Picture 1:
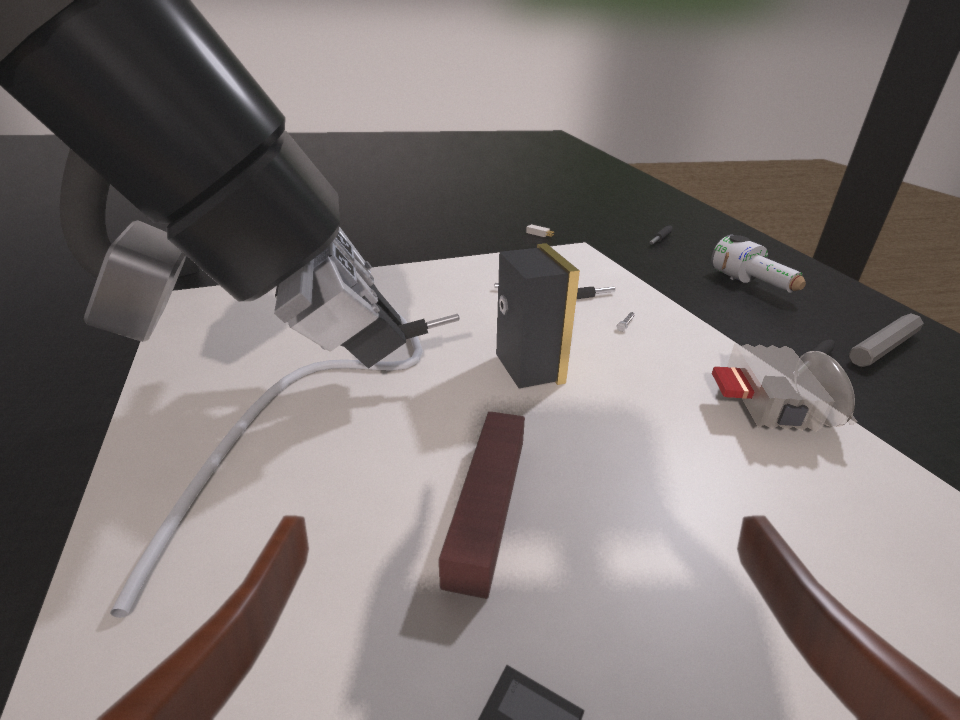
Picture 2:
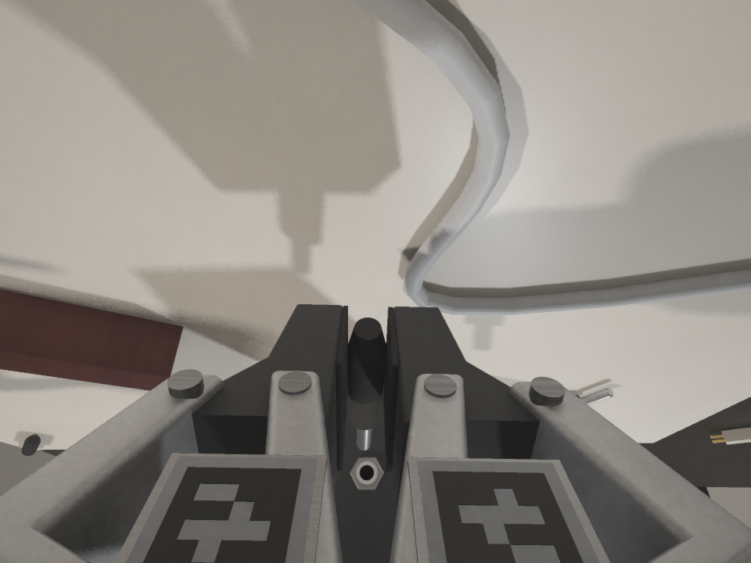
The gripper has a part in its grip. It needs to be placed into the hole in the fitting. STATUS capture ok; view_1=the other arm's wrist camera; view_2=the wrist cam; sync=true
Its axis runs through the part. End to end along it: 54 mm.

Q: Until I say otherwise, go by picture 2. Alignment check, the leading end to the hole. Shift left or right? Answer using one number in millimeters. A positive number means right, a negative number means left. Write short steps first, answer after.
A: Leading end at (363, 444), hole at (366, 472)
Gap along the axis ≈ 24.0 mm
Pushed straight in, it lands at (368, 460)
Its miss has a component of 1.4 px right
Scale that way ≈ 3.1 px/mm
Offset = 1.4 / 3.1 = 0.5 mm
Final answer: -0.5

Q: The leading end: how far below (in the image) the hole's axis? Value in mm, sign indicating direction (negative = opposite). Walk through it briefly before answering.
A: Leading end at (363, 444), hole at (366, 472)
Gap along the axis ≈ 24.0 mm
Pushed straight in, it lands at (368, 460)
Its miss has a component of 12.3 px up in the image
Scale that way ≈ 3.33 px/mm
Offset = 12.3 / 3.33 = 3.7 mm
Final answer: -3.7

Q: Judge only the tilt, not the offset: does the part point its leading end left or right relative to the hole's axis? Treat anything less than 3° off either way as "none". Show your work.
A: Leading end at (363, 444)
50 mm back along its center line: (367, 339)
If it were straight, that would be at (346, 383)
The difference has a component of 19.5 px right
At about 5.3 px/mm, that's 19.5 / 5.3 = 3.7 mm
Its back end leans asin(3.7 / 50) = 4° that way, so its leading end points left
Final answer: Left

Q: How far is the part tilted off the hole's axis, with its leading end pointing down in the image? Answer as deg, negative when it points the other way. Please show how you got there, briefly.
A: Leading end at (363, 444)
50 mm back along its center line: (367, 339)
If it were straight, that would be at (346, 383)
The difference has a component of 45.8 px up in the image
At about 5.01 px/mm, that's 45.8 / 5.01 = 9.1 mm
Its back end leans asin(9.1 / 50) = 10° that way, so its leading end points down in the image
Final answer: 10
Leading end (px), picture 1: (459, 316)
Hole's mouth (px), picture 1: (502, 305)
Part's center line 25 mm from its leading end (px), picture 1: (413, 329)
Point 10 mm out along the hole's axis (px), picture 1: (484, 307)
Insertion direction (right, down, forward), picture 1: [0.94, -0.16, 0.29]
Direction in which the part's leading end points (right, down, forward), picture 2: [-0.03, 0.68, 0.73]
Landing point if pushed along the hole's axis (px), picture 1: (501, 310)

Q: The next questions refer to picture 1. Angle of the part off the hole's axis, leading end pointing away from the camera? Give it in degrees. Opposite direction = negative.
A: -9

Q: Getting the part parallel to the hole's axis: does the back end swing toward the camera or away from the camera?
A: Toward
